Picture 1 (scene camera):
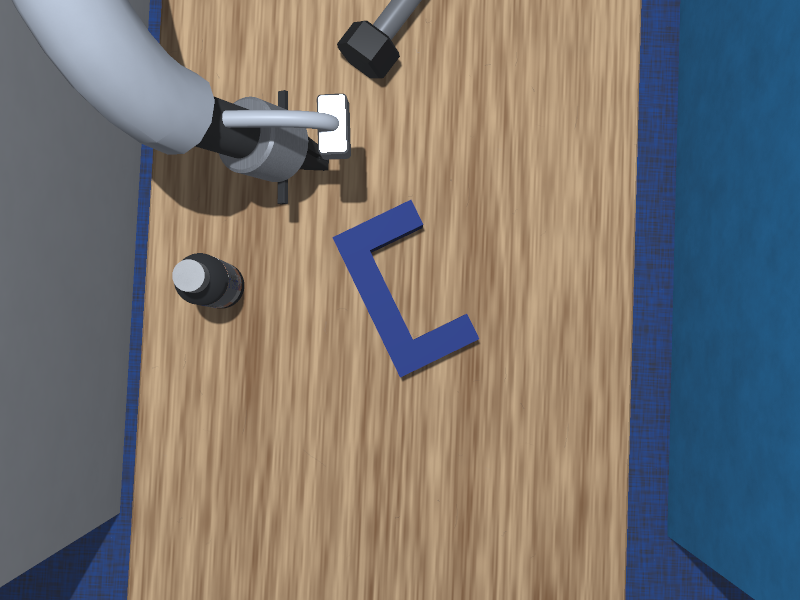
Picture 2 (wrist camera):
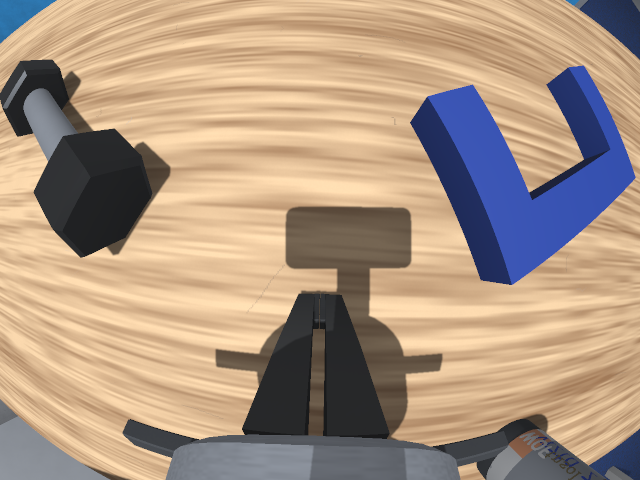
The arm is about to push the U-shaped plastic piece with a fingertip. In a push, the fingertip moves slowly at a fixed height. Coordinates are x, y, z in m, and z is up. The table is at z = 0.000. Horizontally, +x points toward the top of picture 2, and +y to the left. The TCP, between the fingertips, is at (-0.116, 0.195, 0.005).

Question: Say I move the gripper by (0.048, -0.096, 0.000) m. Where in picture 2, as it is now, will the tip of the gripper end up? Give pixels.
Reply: (506, 194)

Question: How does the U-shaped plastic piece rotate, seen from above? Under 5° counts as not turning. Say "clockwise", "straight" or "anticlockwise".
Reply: straight
